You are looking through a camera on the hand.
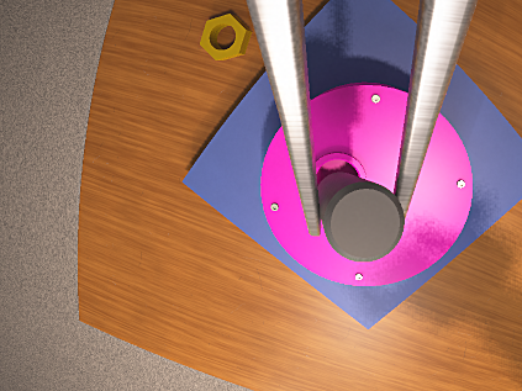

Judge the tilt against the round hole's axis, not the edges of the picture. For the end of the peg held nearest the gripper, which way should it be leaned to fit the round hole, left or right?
left
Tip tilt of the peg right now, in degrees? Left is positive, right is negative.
+6°
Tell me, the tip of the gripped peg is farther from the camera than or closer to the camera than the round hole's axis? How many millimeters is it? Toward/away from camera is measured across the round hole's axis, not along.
closer, 3.8 mm
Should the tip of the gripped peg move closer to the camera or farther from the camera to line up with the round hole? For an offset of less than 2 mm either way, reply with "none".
farther
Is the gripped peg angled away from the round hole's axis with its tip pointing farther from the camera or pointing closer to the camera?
farther
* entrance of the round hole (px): (337, 181)
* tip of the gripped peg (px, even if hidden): (340, 196)
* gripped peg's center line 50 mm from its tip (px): (352, 209)
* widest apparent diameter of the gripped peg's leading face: 41 px
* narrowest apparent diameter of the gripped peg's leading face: 41 px
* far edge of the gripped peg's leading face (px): (337, 216)
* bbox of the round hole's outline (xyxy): [315, 160, 359, 201]
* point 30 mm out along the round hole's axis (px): (334, 197)
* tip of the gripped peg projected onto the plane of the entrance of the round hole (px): (343, 176)
